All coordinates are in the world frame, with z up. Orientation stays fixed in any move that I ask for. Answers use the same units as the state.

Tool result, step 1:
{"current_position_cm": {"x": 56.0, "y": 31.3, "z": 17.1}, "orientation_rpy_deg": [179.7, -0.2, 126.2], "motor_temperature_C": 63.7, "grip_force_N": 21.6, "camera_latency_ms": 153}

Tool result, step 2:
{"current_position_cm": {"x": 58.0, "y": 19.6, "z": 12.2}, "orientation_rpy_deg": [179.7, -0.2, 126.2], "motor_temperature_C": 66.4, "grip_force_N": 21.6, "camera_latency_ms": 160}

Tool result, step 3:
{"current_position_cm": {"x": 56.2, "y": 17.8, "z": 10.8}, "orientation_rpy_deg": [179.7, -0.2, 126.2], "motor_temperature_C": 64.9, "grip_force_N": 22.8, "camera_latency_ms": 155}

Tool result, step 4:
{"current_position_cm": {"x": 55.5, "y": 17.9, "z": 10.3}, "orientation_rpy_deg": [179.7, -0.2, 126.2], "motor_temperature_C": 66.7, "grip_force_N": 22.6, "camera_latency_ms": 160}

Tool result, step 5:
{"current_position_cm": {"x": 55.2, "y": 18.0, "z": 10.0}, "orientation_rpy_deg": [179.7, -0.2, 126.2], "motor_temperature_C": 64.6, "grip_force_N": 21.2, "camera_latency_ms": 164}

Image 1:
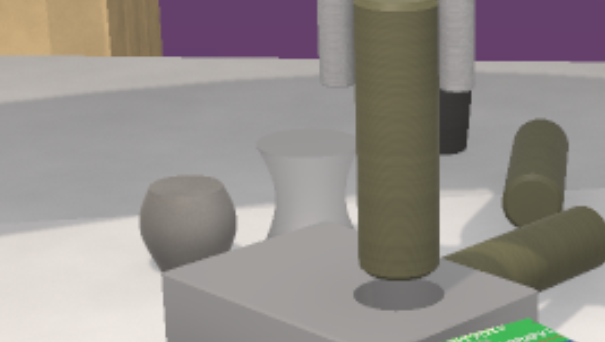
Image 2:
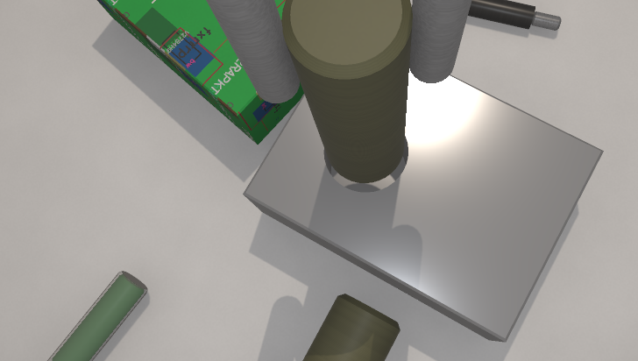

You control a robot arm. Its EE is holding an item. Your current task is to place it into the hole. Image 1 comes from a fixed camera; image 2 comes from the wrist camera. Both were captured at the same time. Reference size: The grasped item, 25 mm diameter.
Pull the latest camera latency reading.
164 ms
